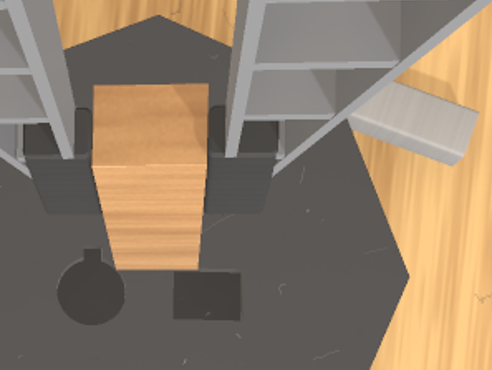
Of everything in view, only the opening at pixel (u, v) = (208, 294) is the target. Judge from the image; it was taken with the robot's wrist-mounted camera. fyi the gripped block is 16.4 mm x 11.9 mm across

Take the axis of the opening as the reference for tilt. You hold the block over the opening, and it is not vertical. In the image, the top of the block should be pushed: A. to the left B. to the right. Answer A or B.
B

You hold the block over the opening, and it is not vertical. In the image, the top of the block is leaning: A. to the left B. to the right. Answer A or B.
A

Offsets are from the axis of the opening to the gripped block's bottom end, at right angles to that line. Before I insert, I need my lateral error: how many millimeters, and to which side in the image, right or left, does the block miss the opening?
17.0 mm, left

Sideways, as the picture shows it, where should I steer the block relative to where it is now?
Further right

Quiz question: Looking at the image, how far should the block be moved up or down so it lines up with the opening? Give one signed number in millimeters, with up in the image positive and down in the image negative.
-1.0 mm

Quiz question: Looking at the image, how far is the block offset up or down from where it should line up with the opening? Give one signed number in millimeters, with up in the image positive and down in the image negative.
+1.0 mm

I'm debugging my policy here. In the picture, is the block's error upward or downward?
Upward
